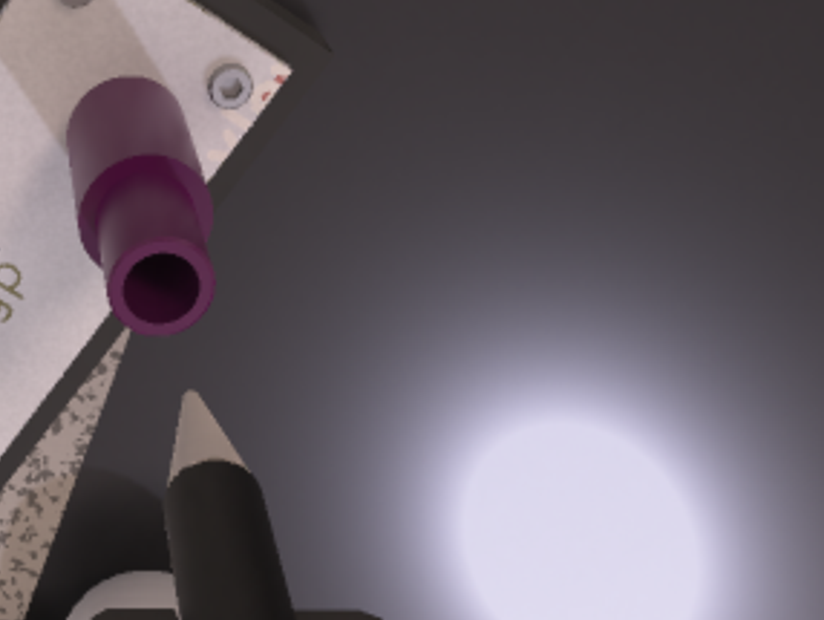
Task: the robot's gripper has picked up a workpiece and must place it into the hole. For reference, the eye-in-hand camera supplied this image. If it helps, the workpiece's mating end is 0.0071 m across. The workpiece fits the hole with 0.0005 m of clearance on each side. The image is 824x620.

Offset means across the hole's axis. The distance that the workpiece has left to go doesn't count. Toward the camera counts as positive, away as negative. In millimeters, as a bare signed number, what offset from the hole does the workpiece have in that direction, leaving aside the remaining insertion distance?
4
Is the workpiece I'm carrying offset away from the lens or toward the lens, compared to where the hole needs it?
It's offset toward the lens.
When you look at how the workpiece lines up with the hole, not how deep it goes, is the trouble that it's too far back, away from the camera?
No
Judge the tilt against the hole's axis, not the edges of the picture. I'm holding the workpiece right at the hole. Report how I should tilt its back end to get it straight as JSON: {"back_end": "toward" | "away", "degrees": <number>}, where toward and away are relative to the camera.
{"back_end": "away", "degrees": 3}
